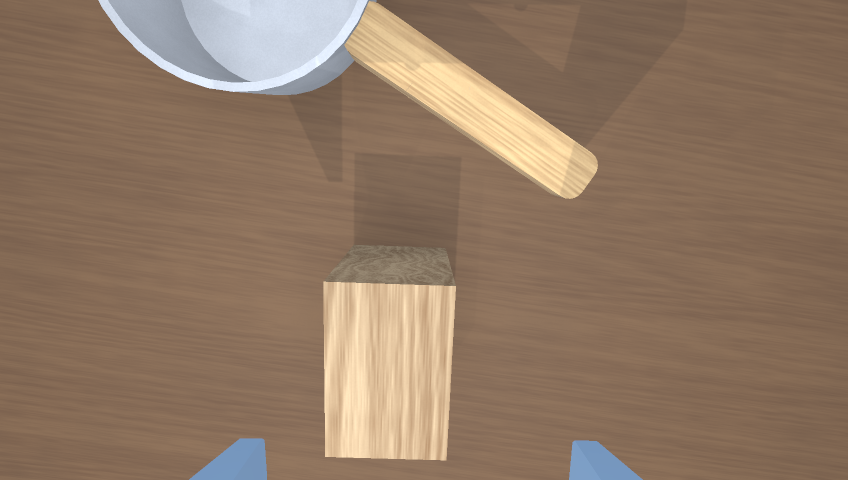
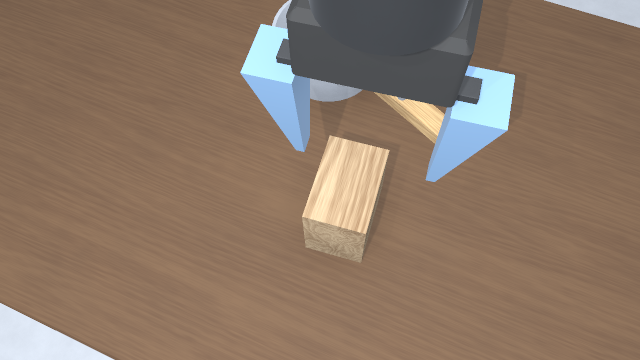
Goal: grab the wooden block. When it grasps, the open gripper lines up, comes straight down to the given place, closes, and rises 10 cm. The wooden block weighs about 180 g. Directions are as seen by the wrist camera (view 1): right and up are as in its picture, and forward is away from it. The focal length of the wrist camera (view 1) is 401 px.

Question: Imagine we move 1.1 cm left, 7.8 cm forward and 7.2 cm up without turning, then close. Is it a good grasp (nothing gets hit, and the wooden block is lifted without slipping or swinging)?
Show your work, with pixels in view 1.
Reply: Open fingertips: (306, 223) and (489, 225)
Their height above the table: 2.8 cm
Way in: clear.
Between the pads: nothing. They close 0.8 cm to the side of it.
Answer: No

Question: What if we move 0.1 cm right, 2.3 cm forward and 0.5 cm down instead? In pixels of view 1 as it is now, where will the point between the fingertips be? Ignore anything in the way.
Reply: (421, 439)

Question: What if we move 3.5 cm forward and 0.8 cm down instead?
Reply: (419, 429)

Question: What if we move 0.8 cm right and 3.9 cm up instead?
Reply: (446, 327)

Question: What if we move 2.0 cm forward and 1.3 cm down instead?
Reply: (419, 465)
